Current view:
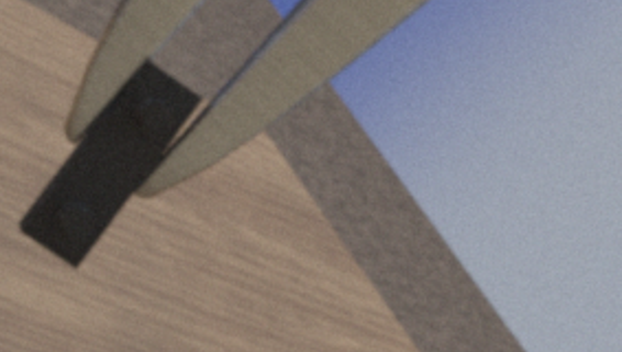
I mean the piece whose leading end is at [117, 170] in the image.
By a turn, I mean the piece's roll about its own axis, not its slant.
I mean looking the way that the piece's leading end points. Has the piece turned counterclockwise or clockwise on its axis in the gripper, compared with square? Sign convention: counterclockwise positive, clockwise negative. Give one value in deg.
-5
